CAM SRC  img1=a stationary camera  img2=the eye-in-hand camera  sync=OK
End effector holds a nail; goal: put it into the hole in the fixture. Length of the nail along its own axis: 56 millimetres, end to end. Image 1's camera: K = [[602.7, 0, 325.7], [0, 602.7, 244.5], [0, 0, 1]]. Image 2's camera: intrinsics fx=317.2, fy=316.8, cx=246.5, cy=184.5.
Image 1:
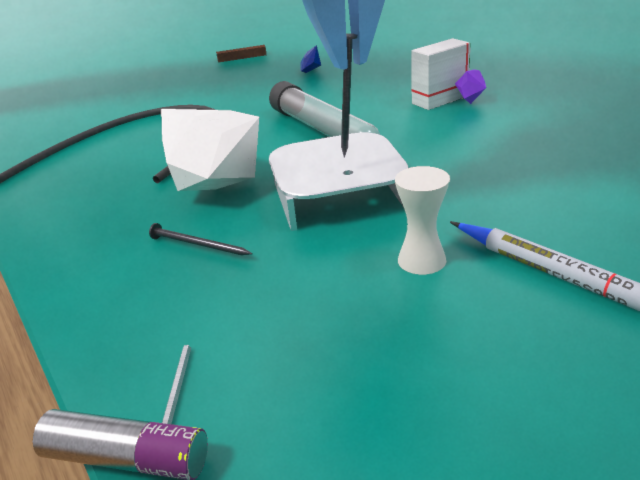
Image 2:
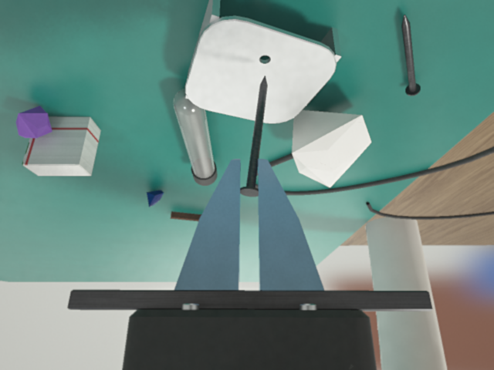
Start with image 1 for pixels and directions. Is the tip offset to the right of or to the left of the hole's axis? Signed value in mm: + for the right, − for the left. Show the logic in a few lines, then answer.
Tip at x=344, y=157, hole at x=348, y=172
Gap along the axis ≈ 7.1 mm
Pushed straight in, it lands at x=345, y=171
Its miss has a component of 2.6 px to the left
Scale that way ≈ 2.07 px/mm
Offset = 2.6 / 2.07 = 1.3 mm
Answer: -1.3

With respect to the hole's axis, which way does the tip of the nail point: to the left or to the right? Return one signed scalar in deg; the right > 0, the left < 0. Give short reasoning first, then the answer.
Tip at x=344, y=157
50 mm back along its center line: x=348, y=49
If it were straight, that would be at x=336, y=51
The difference has a component of 11.8 px to the right
At about 2.3 px/mm, that's 11.8 / 2.3 = 5.1 mm
Its tail end leans asin(5.1 / 50) = 6° that way, so its tip points to the left
Answer: -6

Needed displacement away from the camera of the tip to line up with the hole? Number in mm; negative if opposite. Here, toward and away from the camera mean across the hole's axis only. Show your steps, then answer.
Image 1: tip at x=344, y=157, hole at x=348, y=172
Image 2: tip at x=265, y=75, hole at x=264, y=59
Let g be the gap along the axis, d the offset away from image 1's camera, and s the offset to the right in image 1
s ≈ -1.3 mm
In image 1 it looks 7.3 mm out along the axis: 0.9 g + 0.44 d = 7.3
In image 2 it looks -0.1 mm across the axis (right is positive): -0.6 d - 0.8 s = -0.1
Solving: g = 7.2 mm, d = 1.9 mm
Answer: -1.9

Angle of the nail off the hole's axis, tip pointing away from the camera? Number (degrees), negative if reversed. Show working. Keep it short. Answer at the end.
If it were straight, the nail would be seen about 65° from end-on
It's seen about 69° from end-on
Its tail end leans 69 - 65 = 4° further from the camera, so its tip points nearer to the camera
Answer: -4
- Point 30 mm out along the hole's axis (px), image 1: x=343, y=113
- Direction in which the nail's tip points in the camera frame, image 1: [-0.02, 0.87, 0.49]
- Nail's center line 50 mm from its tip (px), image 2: x=251, y=178
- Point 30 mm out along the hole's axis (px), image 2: x=266, y=116
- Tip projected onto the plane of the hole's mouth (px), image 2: x=264, y=63
